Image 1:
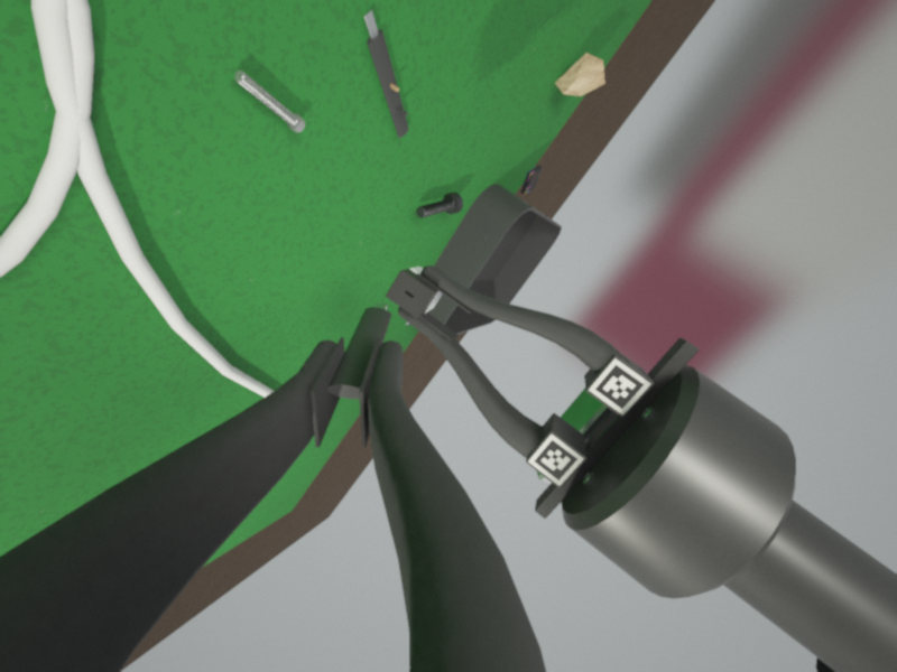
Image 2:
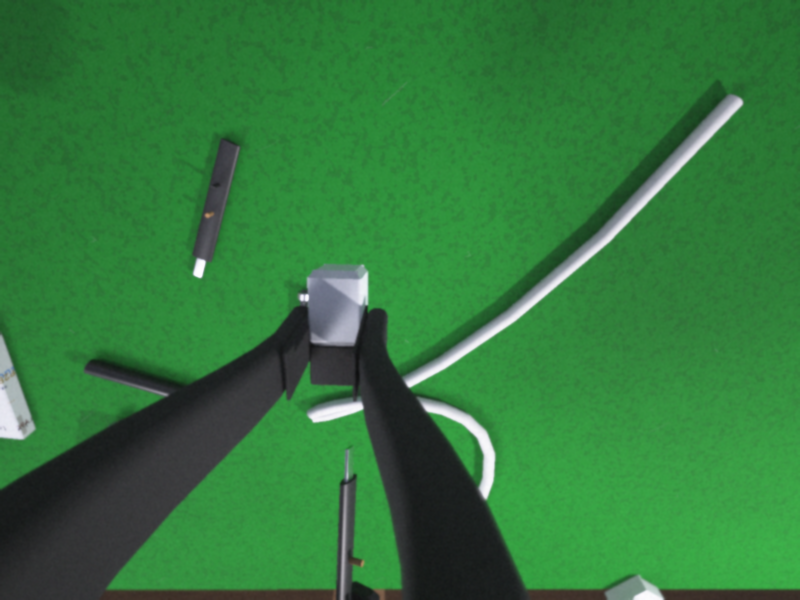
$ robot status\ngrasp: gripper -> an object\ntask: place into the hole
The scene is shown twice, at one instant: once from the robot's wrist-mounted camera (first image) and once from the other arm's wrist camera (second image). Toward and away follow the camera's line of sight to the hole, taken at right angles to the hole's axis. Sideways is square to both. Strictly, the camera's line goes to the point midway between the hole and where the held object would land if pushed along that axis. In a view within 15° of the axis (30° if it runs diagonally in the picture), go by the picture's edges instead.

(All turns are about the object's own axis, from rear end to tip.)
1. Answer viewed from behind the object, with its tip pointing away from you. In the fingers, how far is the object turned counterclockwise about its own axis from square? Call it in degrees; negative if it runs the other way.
-11
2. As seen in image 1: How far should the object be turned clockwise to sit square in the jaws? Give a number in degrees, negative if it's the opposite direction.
-11
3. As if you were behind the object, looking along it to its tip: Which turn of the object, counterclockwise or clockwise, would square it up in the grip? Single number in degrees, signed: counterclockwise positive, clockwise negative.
11
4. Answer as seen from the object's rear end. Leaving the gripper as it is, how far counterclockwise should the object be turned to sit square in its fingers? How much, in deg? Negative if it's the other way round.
11
